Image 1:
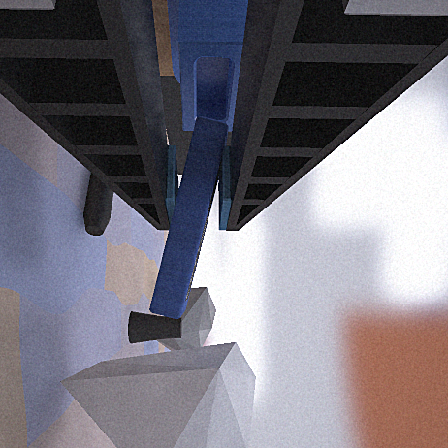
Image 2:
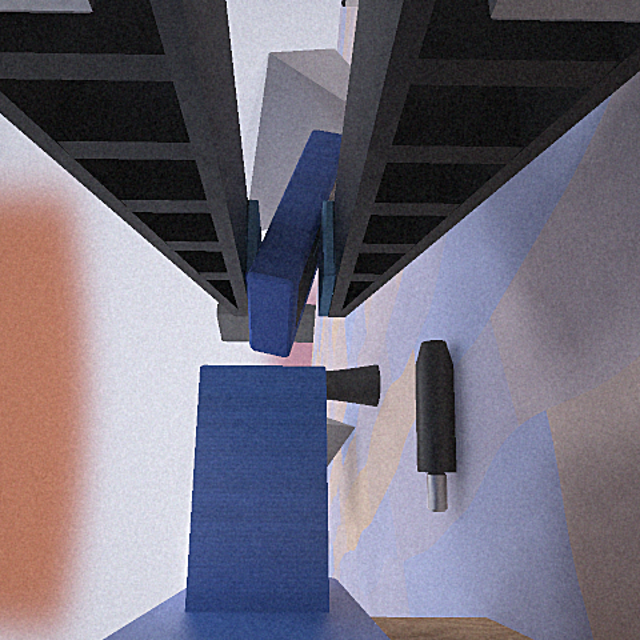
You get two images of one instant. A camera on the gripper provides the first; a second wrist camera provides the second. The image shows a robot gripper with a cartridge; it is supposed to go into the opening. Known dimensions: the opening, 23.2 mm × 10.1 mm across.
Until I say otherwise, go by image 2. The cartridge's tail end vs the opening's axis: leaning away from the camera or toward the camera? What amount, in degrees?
Away, 18°
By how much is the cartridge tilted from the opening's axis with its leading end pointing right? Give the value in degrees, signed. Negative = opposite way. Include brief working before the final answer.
Leading end at (269, 321)
50 mm back along its center line: (320, 184)
If it were straight, that would be at (273, 119)
The difference has a component of 51.9 px right
At about 4.1 px/mm, that's 51.9 / 4.1 = 12.7 mm
Its tail end leans asin(12.7 / 50) = 15° that way, so its leading end points left
Final answer: -15
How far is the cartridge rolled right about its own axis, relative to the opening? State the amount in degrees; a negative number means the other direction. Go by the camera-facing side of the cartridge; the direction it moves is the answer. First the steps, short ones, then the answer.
Across its leading end, its midline runs from (250, 316) to (287, 325)
Matched to the opening, that would run from (250, 316) to (287, 325)
So it's rolled about 0°
Final answer: 0
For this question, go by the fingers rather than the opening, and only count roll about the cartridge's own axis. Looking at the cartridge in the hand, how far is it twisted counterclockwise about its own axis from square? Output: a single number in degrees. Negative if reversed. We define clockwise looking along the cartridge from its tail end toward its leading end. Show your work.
Across its leading end, its midline runs from (250, 316) to (287, 325)
Square in the fingers, that would run from (250, 317) to (287, 324)
So it's rolled about 2° counterclockwise
Final answer: 2
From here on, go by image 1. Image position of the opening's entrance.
(212, 94)
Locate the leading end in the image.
(212, 134)
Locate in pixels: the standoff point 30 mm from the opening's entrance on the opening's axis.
(212, 178)
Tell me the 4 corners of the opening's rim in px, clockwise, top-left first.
(196, 59), (232, 59), (225, 122), (196, 121)
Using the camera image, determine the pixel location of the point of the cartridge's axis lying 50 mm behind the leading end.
(172, 296)
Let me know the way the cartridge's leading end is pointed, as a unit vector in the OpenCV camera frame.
[0.25, -0.97, -0.06]
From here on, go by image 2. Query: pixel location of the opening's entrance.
(267, 393)
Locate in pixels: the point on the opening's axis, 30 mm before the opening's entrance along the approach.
(270, 254)
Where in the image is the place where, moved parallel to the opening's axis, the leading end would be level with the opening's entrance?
(267, 393)
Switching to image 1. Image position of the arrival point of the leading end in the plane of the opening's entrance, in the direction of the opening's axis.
(212, 94)
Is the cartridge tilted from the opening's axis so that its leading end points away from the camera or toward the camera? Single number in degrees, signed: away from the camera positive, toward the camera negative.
-18
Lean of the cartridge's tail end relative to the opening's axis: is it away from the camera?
Yes
